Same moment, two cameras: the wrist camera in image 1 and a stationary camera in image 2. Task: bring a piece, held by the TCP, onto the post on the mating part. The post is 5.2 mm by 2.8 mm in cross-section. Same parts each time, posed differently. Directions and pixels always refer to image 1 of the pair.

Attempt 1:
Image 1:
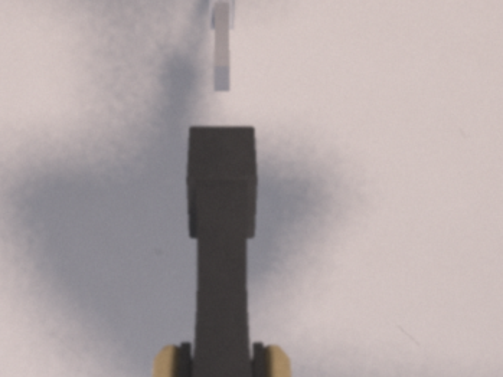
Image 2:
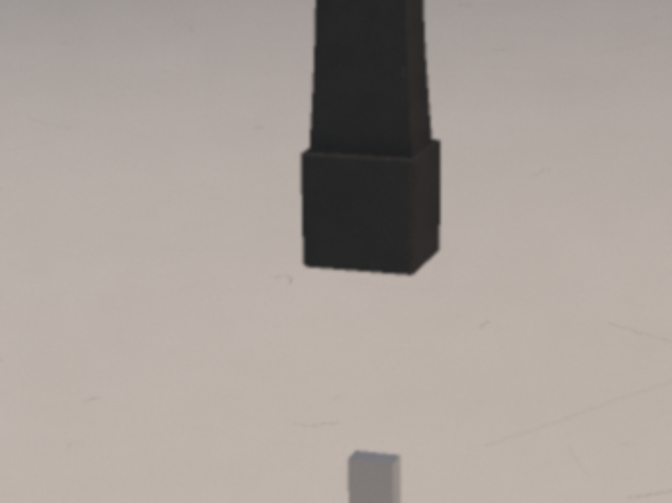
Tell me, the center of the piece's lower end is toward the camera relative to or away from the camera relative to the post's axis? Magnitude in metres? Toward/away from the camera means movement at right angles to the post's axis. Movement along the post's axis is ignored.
0.0000 m
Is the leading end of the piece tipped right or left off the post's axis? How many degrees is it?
0.0°
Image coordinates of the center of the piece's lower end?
(221,157)
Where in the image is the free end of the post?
(221,78)
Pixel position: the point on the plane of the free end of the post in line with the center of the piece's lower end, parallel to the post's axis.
(221,78)

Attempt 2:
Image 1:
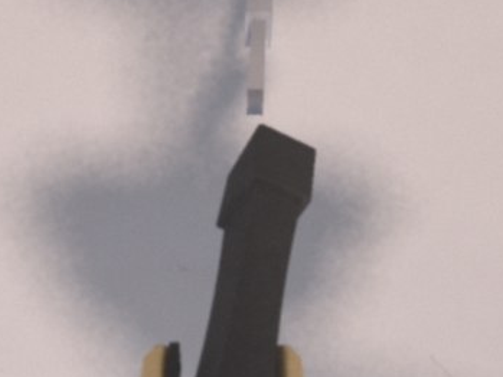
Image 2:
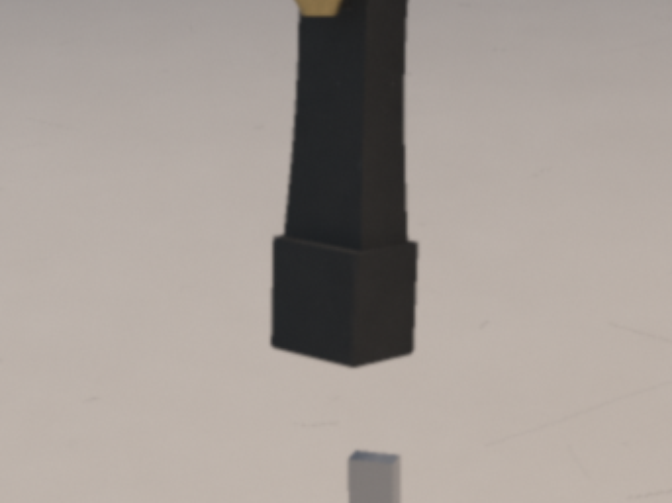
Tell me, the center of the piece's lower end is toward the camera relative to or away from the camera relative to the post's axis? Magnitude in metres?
Away, 0.0026 m
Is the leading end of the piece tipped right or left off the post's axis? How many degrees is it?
Right, 5.7°
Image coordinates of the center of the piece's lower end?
(271,163)
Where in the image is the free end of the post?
(255,102)
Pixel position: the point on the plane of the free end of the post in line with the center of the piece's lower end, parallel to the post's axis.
(271,115)
